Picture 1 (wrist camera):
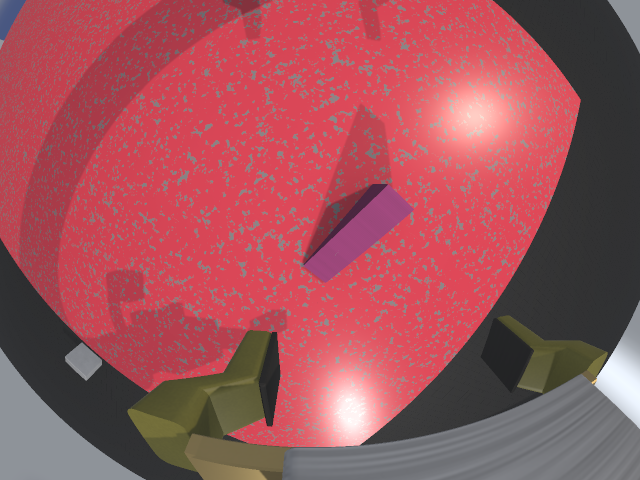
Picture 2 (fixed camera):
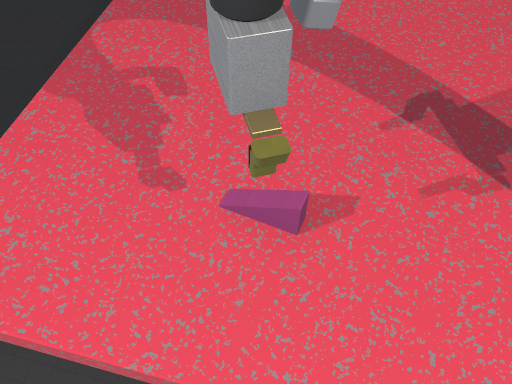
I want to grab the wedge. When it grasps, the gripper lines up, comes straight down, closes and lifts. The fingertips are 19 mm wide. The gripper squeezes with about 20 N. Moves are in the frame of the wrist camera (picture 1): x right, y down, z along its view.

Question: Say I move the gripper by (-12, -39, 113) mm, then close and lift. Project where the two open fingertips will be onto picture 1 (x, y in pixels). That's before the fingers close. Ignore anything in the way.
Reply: (285, 240) and (390, 241)

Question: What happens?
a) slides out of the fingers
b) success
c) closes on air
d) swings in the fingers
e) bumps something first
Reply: b
